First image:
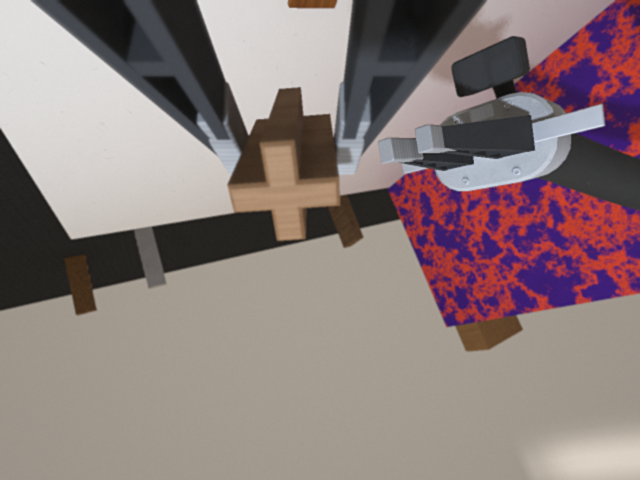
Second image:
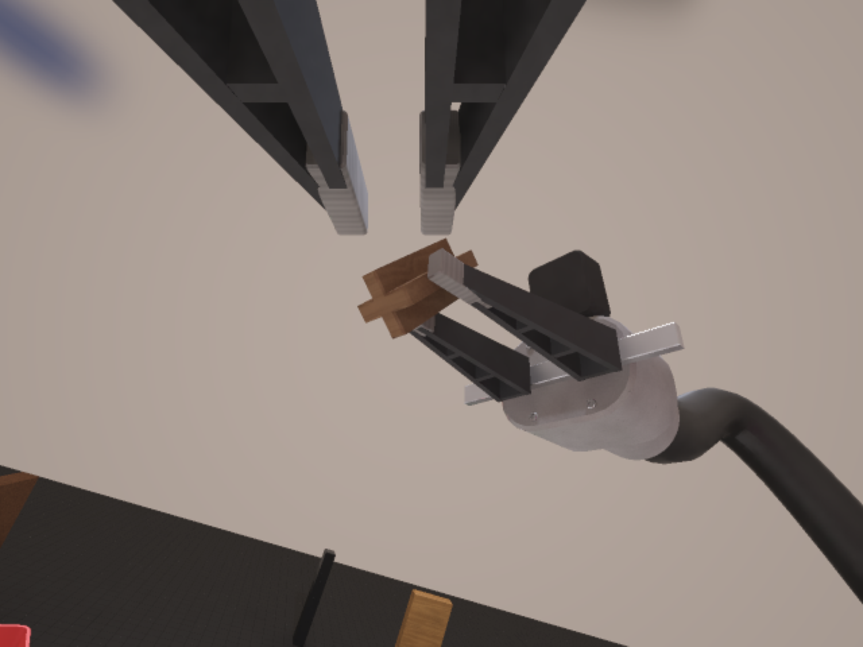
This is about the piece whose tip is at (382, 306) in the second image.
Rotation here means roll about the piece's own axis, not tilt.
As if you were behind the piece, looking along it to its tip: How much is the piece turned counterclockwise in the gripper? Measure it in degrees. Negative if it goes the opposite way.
4

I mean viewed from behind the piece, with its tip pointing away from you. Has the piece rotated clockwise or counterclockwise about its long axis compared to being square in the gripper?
Counterclockwise

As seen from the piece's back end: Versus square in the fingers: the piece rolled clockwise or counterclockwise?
Counterclockwise

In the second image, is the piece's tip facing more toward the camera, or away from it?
Toward
